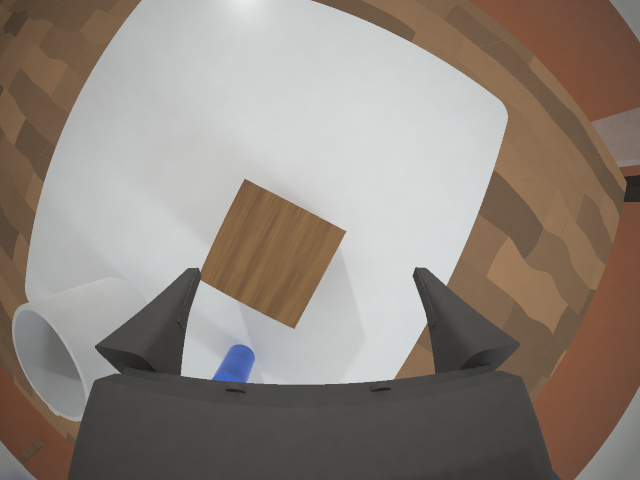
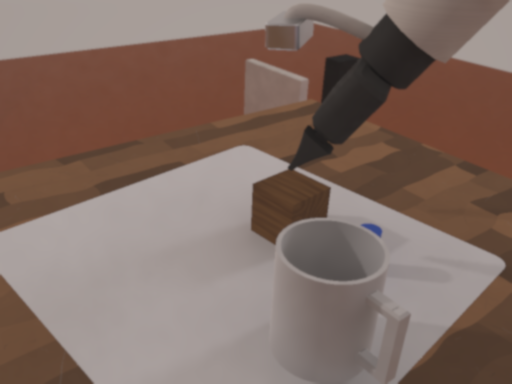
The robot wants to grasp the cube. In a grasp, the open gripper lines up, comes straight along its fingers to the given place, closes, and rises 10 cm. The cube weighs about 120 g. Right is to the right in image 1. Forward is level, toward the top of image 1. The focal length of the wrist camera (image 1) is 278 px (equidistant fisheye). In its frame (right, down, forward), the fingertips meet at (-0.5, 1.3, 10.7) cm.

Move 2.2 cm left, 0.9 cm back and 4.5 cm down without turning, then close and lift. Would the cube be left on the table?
No

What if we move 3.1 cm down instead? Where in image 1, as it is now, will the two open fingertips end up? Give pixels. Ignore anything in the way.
(222, 261) and (391, 260)

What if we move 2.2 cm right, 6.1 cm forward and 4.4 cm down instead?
(267, 147) and (419, 152)

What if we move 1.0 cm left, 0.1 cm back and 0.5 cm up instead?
(174, 274) and (394, 275)

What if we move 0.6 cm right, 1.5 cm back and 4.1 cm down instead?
(239, 286) and (395, 285)
